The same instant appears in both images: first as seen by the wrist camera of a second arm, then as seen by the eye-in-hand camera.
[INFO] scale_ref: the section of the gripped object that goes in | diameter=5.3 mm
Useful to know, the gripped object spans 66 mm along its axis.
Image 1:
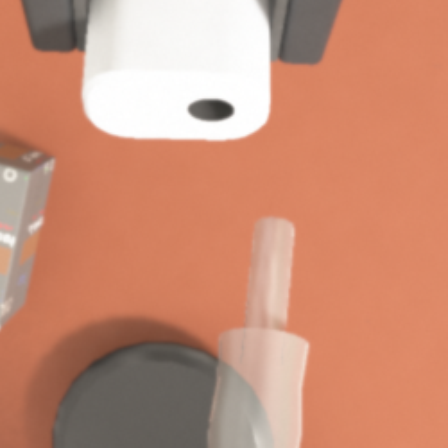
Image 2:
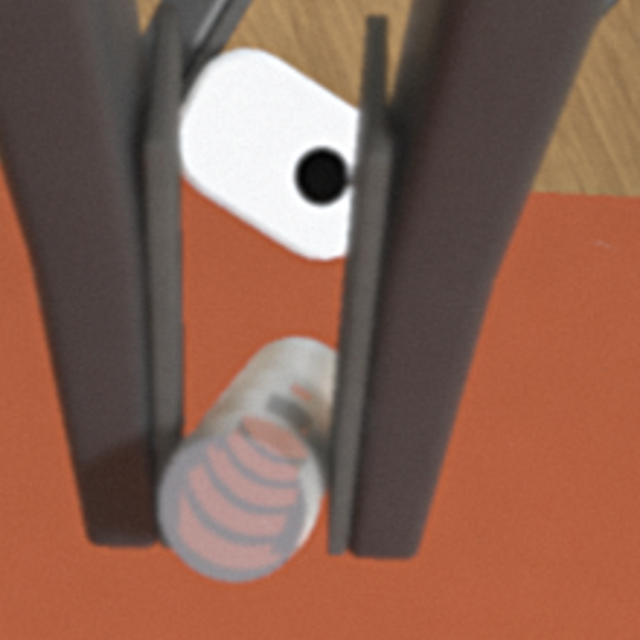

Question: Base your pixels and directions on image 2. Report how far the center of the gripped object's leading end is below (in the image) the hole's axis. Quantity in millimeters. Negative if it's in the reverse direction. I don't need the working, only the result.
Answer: 19.0
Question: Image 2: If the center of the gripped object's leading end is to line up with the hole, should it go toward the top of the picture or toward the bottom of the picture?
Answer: Up
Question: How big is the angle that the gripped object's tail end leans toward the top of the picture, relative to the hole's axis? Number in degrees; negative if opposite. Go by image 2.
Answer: 0
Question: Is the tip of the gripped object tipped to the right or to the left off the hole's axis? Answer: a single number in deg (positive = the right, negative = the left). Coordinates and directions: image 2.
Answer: 6
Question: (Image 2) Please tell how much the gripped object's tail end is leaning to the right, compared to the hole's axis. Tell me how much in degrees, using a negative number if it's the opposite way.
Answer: -6
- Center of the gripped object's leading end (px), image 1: [274, 224]
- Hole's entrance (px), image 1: [211, 110]
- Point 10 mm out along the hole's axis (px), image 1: [209, 183]
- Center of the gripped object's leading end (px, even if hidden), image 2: [310, 374]
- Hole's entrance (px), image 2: [321, 176]
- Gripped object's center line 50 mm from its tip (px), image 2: [257, 466]
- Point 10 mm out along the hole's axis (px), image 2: [324, 180]
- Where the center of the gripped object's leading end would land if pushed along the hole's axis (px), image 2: [309, 365]
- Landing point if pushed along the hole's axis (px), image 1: [274, 175]
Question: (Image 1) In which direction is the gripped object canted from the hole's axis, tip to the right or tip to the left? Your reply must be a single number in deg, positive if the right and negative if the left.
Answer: 5
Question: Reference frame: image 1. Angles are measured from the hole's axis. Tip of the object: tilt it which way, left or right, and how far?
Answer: 5° to the left
